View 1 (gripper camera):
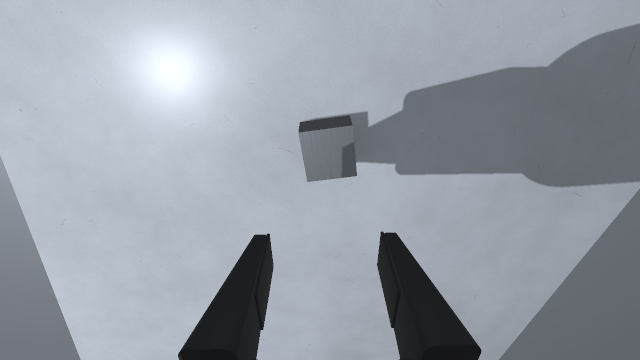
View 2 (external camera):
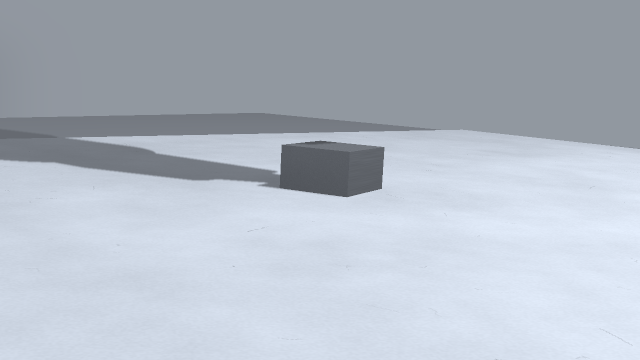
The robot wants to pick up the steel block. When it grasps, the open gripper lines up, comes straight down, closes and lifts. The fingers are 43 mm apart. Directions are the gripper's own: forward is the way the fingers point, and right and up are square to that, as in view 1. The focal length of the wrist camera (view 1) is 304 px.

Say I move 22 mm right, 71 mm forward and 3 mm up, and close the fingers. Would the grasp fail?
Yes

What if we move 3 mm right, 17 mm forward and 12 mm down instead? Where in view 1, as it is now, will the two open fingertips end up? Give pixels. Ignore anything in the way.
(285, 244) and (377, 242)

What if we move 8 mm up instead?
(270, 235) and (380, 234)

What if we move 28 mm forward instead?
(279, 210) and (368, 208)
